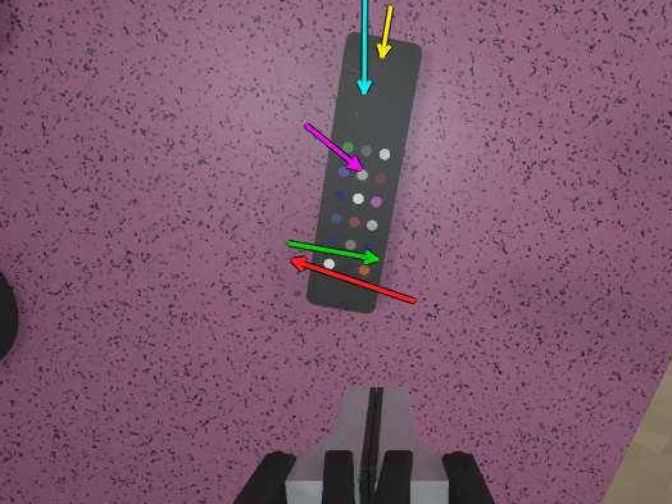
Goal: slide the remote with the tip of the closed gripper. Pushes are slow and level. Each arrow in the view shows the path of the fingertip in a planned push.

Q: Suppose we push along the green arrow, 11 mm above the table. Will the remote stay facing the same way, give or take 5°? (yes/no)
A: no
